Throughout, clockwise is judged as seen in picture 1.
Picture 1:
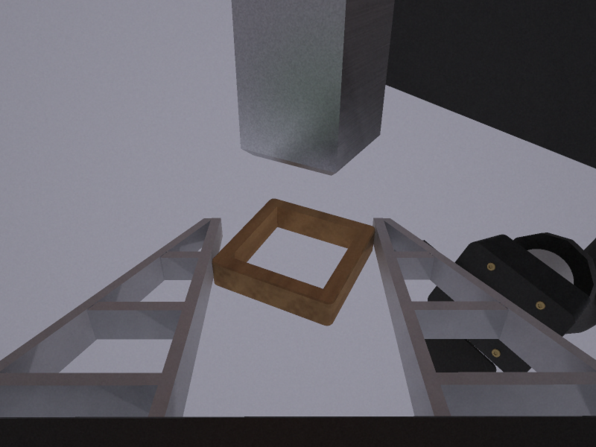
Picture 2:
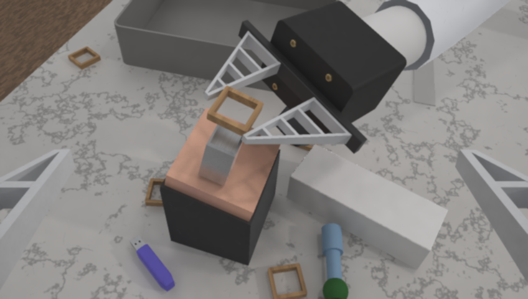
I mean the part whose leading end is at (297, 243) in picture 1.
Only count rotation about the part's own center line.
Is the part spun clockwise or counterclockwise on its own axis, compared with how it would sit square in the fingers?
Clockwise
